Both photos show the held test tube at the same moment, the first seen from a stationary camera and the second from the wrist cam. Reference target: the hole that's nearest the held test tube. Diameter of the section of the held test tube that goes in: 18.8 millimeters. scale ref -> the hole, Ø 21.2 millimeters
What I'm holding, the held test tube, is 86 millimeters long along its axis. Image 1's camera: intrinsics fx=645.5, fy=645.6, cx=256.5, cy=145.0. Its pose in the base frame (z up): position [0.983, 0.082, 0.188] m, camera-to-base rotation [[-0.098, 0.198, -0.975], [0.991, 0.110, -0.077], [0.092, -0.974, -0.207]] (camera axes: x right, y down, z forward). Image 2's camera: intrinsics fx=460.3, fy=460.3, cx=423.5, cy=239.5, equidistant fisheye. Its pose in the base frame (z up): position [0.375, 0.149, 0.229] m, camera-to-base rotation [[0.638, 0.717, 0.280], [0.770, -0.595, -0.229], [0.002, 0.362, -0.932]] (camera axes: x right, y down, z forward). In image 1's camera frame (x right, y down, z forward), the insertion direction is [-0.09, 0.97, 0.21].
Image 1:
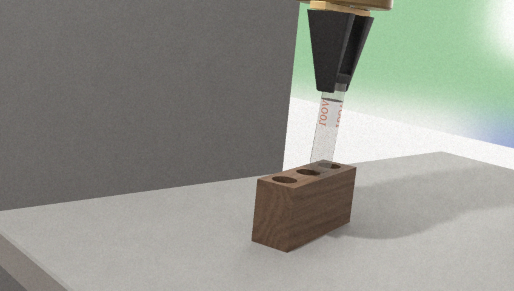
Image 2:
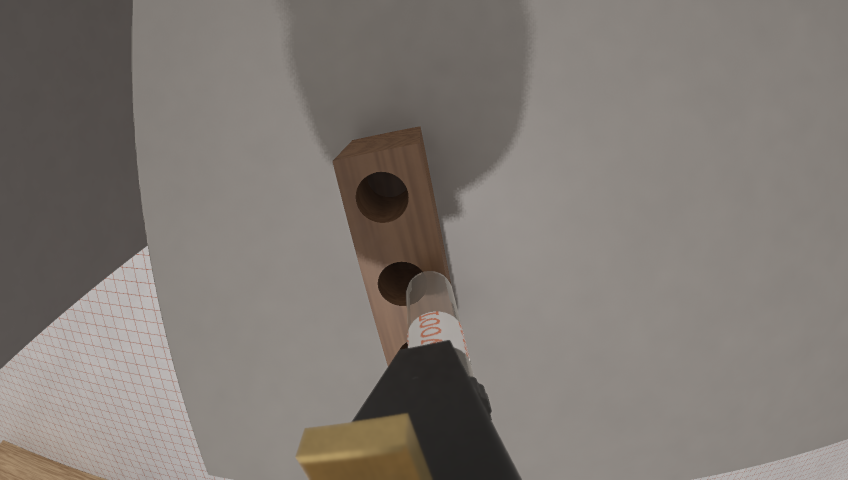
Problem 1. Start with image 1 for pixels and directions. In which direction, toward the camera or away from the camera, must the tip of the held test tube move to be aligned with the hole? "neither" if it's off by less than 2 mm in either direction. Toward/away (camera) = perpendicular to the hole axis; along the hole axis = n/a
Away
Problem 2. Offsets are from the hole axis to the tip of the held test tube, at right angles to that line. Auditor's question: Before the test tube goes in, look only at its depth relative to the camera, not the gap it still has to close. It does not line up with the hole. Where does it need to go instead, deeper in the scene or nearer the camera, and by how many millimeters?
Deeper in the scene, 6.1 mm
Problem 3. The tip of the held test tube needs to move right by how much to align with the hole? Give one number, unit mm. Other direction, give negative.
-9.2
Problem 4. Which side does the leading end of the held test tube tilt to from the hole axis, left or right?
Left
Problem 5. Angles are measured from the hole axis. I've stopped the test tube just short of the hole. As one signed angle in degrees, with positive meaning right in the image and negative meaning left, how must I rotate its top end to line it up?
-4°
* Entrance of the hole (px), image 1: (308, 172)
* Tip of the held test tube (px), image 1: (318, 172)
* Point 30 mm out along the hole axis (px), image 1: (311, 138)
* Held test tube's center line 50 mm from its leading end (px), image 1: (329, 115)
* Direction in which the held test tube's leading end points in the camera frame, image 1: [-0.15, 0.97, 0.21]
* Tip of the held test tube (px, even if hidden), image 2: (428, 284)
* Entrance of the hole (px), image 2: (402, 284)
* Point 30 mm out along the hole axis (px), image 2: (399, 320)
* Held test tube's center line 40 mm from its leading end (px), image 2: (435, 332)
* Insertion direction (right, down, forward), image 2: [0.00, -0.36, 0.93]
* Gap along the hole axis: 2.3 mm
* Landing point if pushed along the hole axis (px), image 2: (428, 282)
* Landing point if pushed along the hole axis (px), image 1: (318, 175)
